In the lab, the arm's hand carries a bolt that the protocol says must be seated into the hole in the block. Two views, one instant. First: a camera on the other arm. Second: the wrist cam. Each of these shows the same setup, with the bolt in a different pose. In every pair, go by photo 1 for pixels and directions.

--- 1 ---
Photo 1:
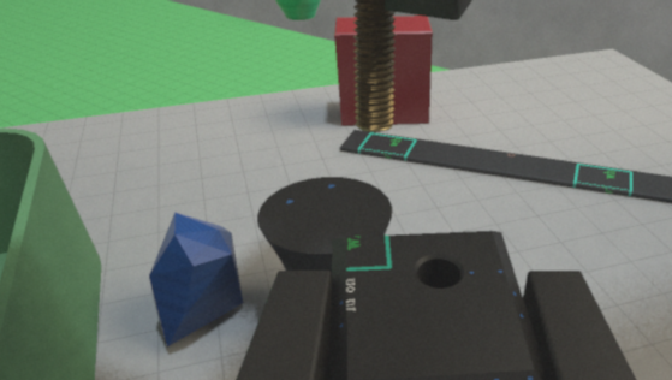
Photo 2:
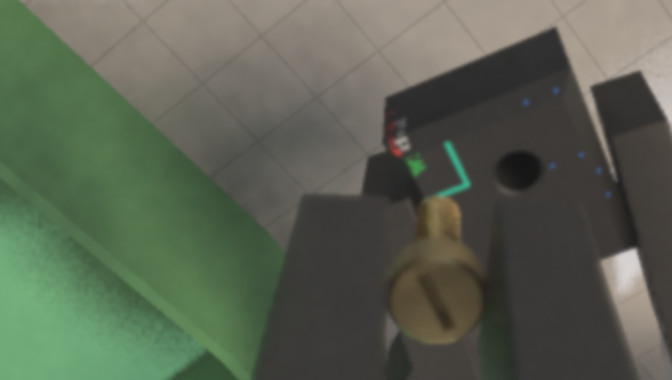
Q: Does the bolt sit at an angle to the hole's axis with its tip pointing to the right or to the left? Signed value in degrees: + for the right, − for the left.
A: -1
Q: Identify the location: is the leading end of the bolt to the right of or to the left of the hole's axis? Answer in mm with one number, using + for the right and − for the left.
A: -9.1
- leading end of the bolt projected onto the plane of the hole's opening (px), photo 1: (377, 232)

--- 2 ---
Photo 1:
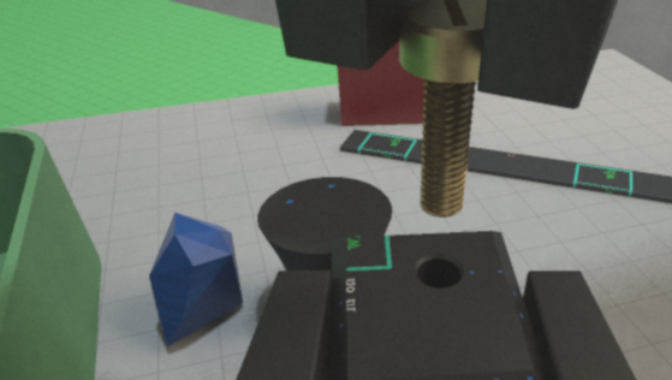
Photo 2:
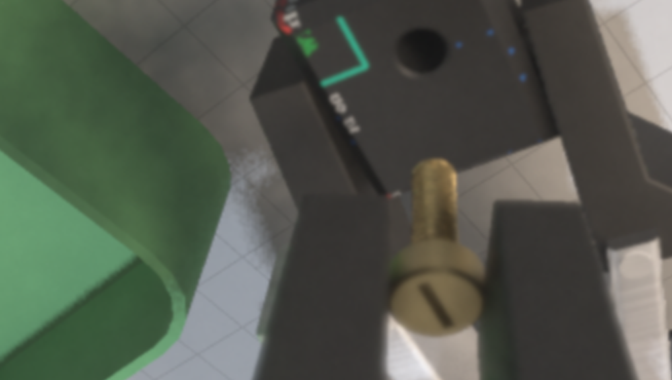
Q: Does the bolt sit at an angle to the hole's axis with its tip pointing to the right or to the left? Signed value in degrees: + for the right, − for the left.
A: 0
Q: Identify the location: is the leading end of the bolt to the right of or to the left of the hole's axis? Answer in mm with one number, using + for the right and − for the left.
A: -0.3
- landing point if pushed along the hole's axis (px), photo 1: (434, 303)

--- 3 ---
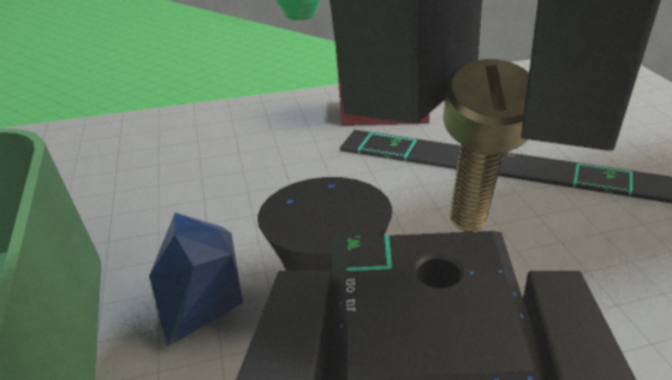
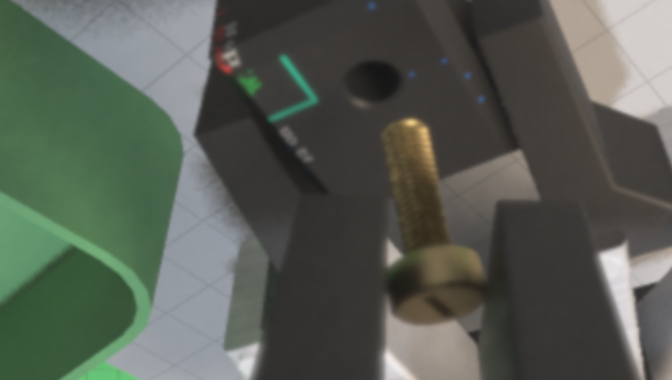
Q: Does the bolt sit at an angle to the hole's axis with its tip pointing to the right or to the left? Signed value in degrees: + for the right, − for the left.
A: -3
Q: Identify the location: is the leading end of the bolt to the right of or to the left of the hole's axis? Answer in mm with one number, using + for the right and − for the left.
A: 3.2
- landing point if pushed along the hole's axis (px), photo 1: (461, 270)

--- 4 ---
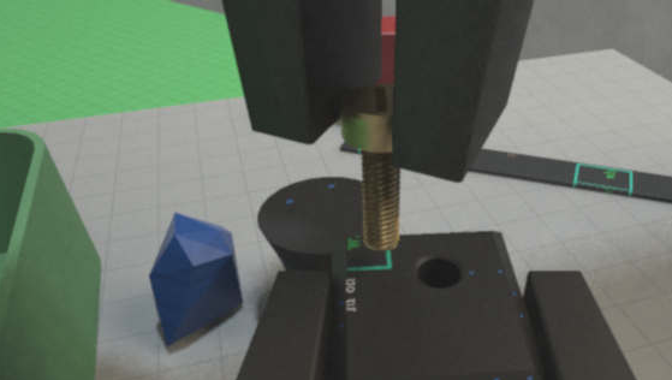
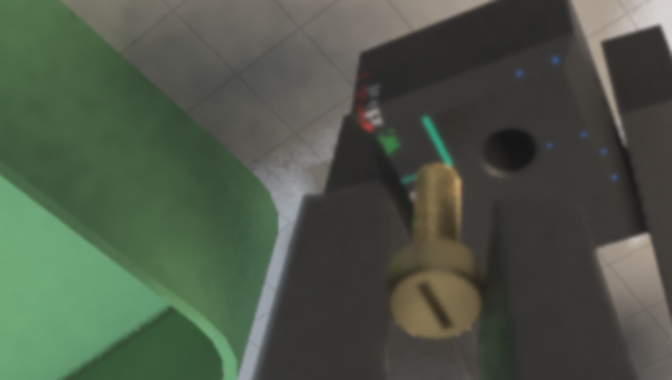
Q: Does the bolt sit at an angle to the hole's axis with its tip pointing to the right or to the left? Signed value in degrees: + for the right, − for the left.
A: -1
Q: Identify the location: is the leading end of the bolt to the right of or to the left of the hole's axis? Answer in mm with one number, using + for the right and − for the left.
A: -8.2
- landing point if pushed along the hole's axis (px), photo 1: (381, 261)
